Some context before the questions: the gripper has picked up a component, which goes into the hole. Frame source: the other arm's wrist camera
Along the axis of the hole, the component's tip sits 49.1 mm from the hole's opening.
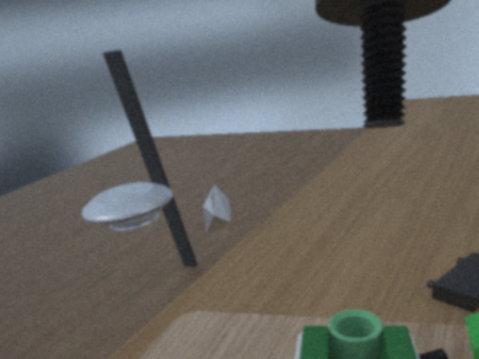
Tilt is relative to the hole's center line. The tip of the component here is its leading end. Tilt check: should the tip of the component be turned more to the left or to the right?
left
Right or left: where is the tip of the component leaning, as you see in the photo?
right
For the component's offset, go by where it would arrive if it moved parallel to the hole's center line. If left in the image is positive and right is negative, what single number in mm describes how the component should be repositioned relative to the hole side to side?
+4.5 mm
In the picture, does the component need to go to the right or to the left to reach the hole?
It needs to go to the left.
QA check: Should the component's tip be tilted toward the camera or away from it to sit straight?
The tip should be tilted 15° away from the camera.
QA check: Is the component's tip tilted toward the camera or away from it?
The tip is tilted 15° toward the camera.
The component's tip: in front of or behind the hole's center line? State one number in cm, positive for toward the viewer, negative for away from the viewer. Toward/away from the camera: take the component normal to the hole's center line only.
-0.89
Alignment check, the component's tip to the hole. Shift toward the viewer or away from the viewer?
toward
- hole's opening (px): [355, 323]
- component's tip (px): [384, 126]
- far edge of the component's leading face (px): [384, 127]
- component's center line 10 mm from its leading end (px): [383, 75]
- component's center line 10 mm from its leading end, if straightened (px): [387, 74]
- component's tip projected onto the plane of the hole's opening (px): [371, 307]
